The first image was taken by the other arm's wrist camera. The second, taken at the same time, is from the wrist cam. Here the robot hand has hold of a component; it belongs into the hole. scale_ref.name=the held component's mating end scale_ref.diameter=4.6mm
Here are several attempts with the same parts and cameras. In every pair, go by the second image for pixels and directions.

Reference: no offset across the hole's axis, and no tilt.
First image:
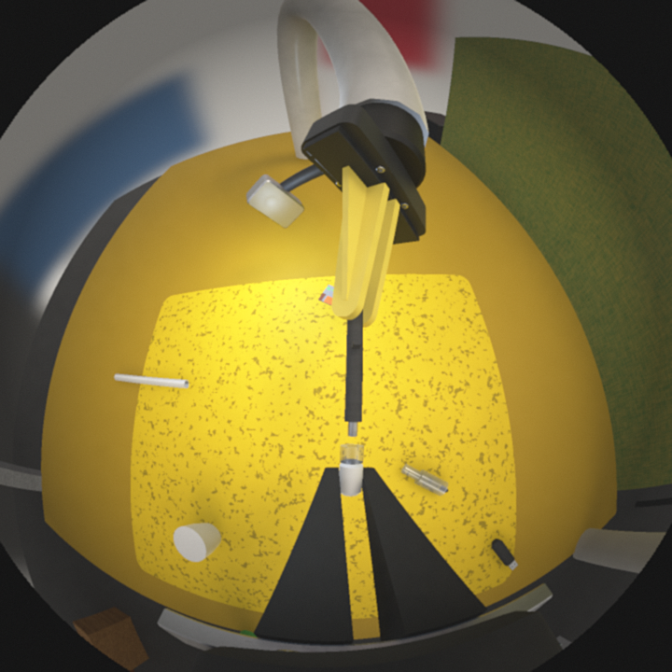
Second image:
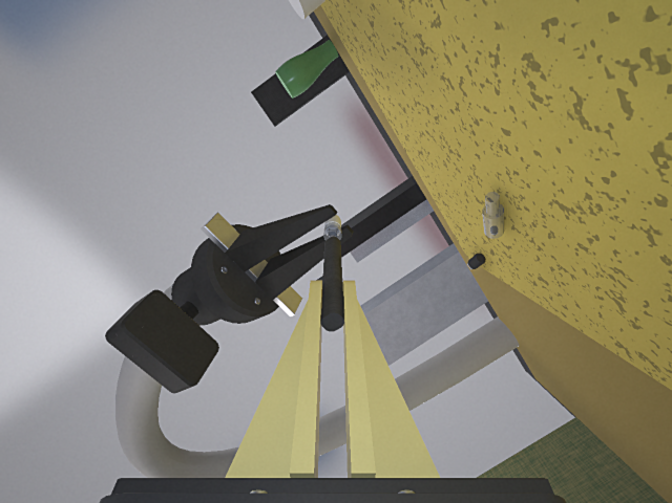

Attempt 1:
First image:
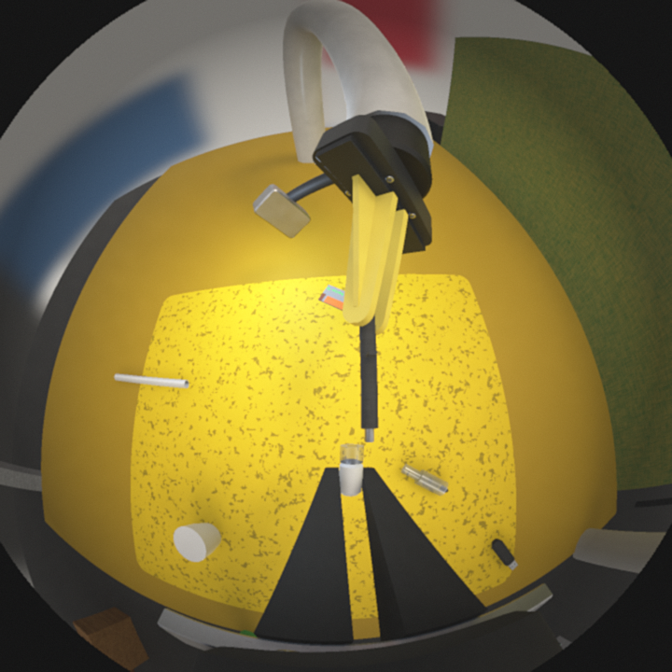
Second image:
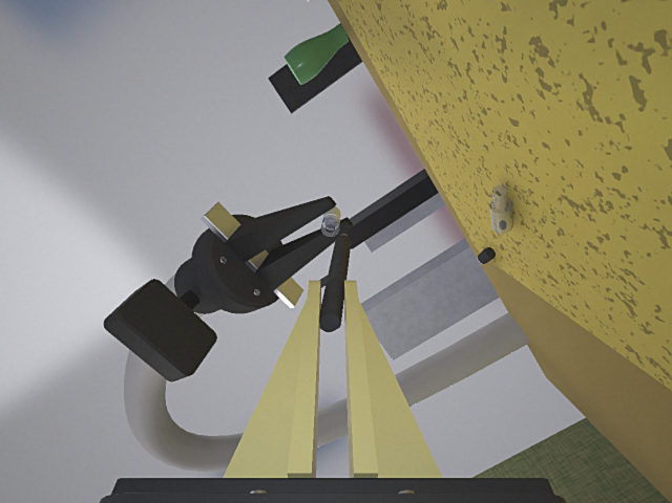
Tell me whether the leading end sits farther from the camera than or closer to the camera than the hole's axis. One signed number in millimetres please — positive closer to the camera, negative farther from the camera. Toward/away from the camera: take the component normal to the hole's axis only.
-4.0
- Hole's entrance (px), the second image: x=330, y=228
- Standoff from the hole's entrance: 1.4 mm

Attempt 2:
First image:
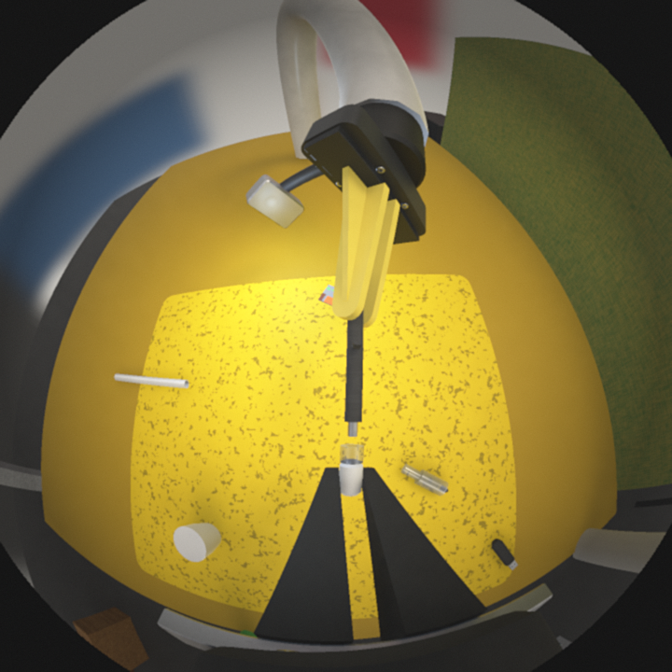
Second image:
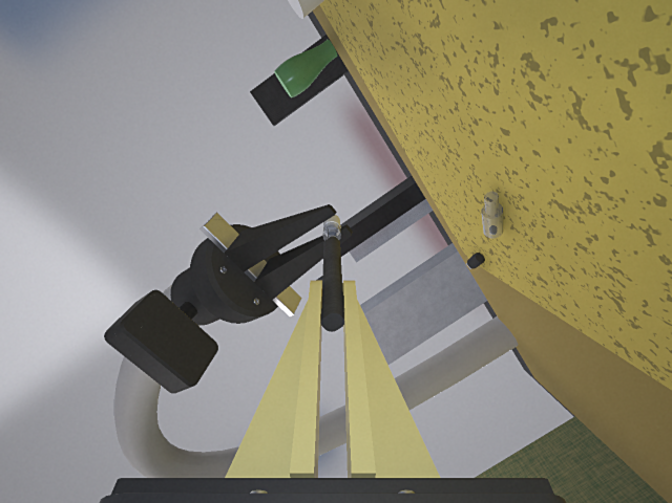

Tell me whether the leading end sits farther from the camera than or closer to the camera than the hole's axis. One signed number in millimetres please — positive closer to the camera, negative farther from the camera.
0.0
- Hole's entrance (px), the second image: x=331, y=235
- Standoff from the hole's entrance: 4.5 mm

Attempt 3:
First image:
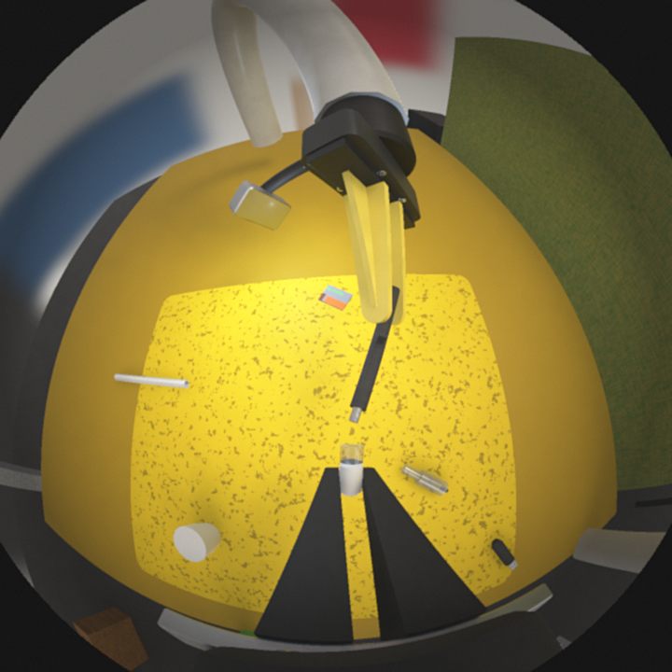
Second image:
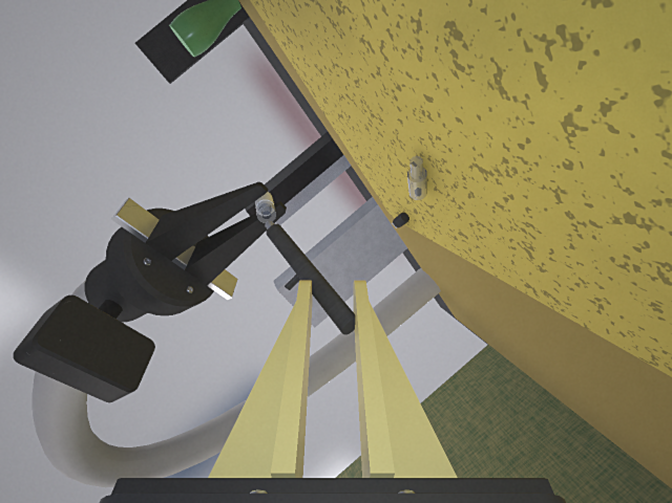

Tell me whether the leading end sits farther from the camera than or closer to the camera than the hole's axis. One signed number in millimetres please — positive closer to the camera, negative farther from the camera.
0.0
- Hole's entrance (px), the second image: x=266, y=215
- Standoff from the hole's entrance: 11.3 mm
